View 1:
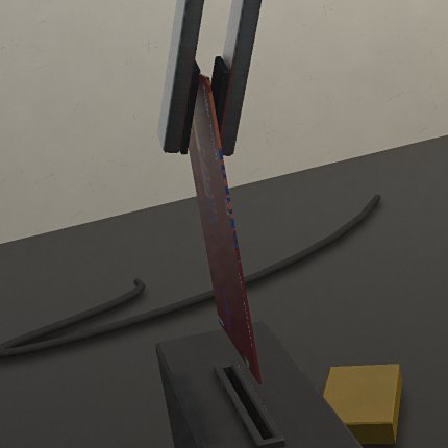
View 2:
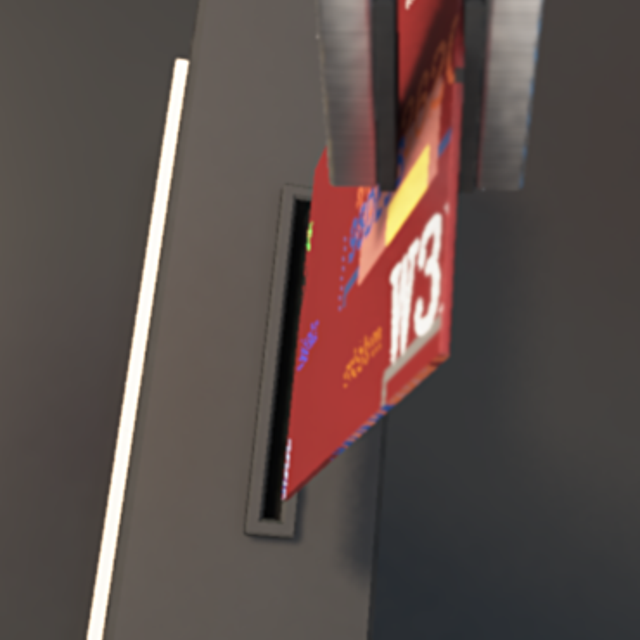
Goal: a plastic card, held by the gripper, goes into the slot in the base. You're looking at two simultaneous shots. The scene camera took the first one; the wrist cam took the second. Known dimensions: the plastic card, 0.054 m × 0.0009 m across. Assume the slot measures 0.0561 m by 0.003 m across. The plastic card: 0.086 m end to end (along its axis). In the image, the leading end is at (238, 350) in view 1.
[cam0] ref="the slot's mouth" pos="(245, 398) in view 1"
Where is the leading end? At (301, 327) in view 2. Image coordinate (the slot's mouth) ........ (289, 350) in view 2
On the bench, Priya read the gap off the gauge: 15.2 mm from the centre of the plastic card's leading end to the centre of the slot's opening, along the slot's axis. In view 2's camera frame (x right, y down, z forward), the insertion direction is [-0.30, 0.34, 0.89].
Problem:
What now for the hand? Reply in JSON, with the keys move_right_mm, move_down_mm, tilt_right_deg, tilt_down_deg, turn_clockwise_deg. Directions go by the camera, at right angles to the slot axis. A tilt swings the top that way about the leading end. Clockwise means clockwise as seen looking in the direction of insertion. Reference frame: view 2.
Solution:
{"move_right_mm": 0.5, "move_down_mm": -0.2, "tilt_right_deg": 0, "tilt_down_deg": 0, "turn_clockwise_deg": 0}
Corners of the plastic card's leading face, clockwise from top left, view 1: (219, 324), (222, 323), (260, 382), (257, 382)
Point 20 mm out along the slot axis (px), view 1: (234, 336)
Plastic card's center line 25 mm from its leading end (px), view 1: (224, 271)
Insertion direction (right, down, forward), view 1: [0.19, 0.97, 0.16]
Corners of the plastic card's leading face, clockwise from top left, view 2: (313, 178), (319, 179), (288, 491), (282, 490)
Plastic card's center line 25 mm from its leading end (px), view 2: (332, 277)
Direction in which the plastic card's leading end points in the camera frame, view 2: [-0.29, 0.34, 0.89]
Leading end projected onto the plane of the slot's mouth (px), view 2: (286, 351)
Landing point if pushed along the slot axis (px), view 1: (246, 397)

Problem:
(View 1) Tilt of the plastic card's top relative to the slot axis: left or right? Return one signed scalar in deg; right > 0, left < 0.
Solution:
0

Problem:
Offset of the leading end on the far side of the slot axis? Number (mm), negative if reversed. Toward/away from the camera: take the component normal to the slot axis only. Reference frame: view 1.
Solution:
0.3
